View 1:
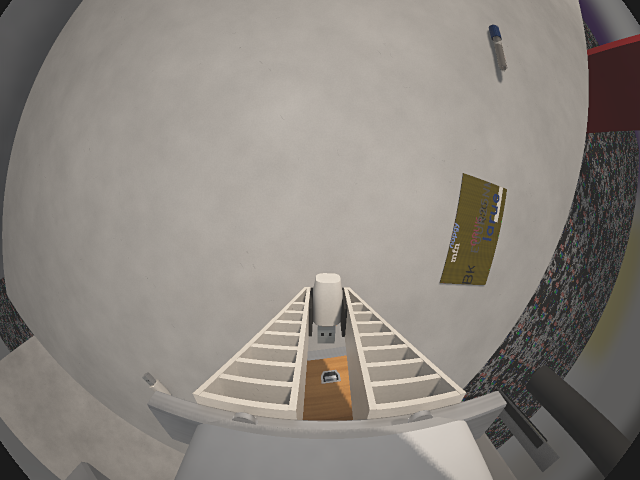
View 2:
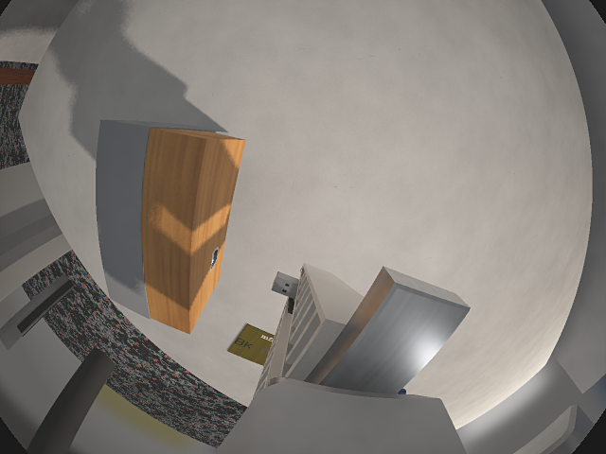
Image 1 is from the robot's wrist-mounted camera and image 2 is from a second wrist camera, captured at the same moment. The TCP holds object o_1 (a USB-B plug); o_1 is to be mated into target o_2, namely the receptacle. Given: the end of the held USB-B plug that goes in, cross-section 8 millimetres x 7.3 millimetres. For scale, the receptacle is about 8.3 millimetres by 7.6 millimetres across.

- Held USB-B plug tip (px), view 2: x=274, y=279
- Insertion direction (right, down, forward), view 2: [-0.96, -0.27, -0.08]
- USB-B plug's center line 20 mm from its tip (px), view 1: x=327, y=304
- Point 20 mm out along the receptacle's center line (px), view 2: x=254, y=269
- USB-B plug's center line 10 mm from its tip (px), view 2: x=294, y=287

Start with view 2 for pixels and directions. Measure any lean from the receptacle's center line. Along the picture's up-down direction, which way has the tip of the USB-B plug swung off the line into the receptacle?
Upward

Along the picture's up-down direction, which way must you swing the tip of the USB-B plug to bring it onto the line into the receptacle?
Downward
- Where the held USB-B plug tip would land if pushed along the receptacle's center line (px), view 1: x=330, y=380
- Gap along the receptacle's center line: 31 mm
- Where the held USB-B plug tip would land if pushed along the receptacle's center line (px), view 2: x=212, y=261
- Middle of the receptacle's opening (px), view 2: x=214, y=258
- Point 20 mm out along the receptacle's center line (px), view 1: x=327, y=350

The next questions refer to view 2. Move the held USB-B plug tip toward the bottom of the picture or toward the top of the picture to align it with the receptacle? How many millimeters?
2 mm up
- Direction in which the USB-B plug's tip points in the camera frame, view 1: [-0.01, 0.97, 0.22]

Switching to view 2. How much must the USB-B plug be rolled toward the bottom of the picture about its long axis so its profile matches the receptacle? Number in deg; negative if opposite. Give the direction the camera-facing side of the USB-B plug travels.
5
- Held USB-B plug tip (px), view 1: x=325, y=339

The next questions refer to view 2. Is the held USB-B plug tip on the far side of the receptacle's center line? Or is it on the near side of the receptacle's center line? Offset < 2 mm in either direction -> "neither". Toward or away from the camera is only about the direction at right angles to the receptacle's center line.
Near side

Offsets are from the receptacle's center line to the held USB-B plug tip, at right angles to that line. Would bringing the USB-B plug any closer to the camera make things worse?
Yes
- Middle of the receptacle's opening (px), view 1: x=330, y=376
